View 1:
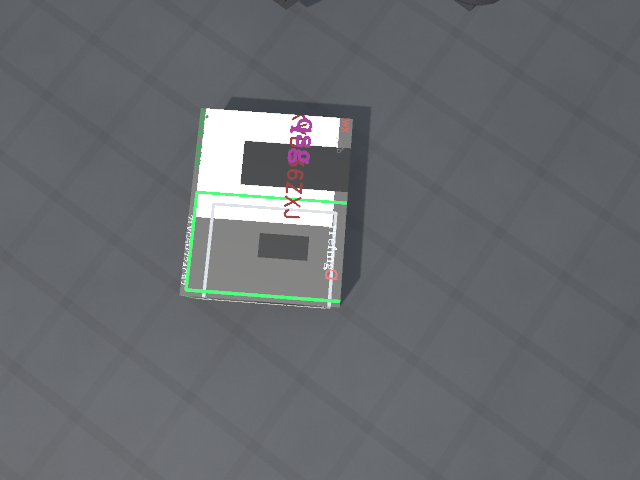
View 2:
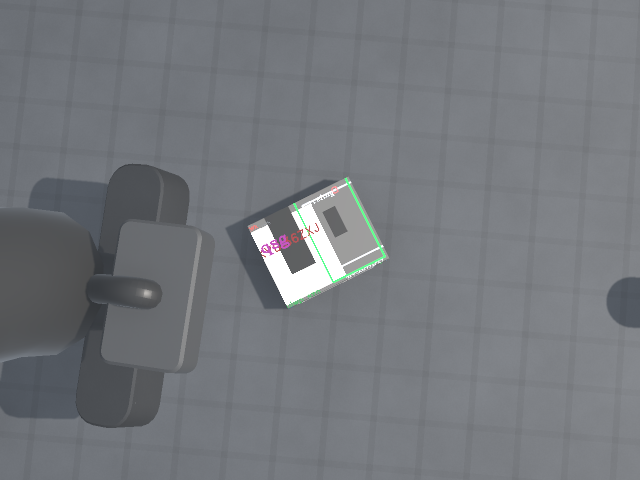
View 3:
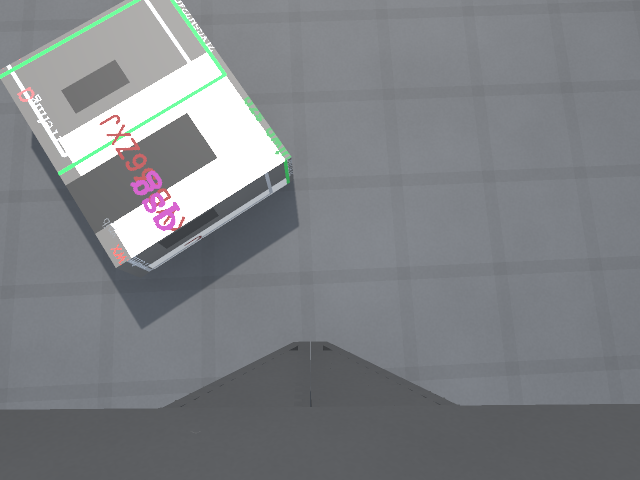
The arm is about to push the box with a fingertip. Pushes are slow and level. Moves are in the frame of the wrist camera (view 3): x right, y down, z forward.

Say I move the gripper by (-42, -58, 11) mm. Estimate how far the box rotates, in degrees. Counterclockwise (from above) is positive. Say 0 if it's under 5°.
0
